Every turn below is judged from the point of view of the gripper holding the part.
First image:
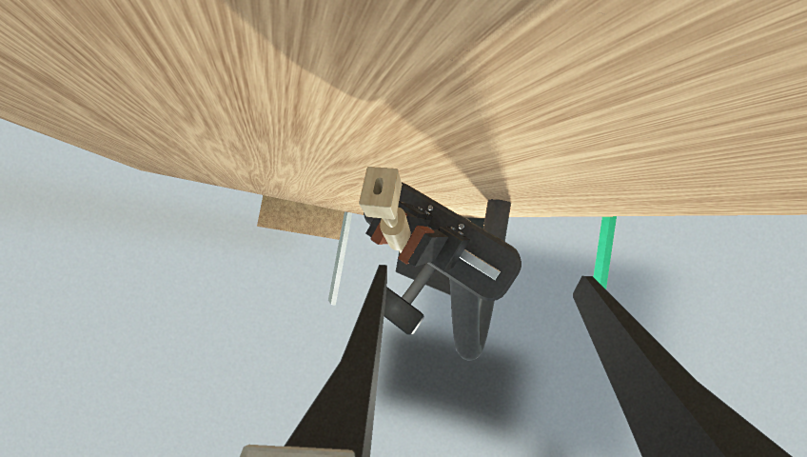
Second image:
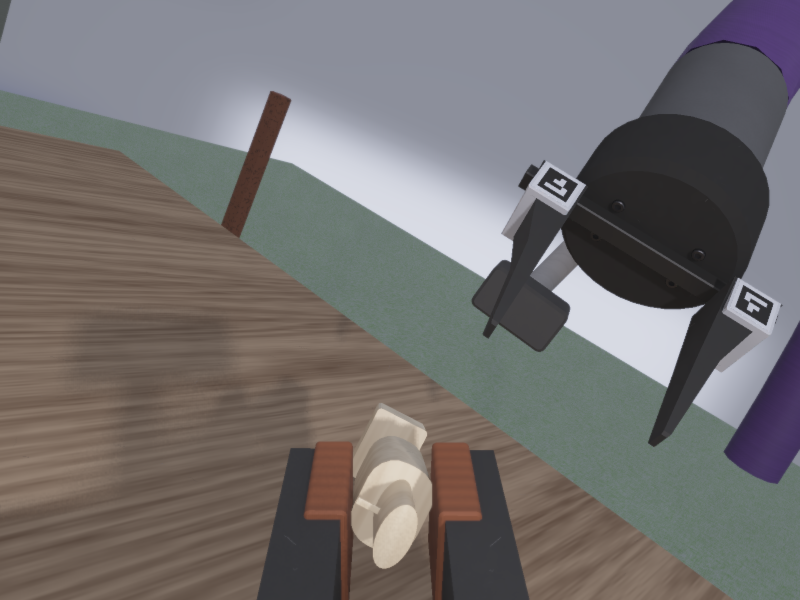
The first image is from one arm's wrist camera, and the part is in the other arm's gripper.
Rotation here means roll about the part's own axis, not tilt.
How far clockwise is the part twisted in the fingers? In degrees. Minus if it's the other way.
27
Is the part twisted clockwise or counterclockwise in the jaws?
clockwise
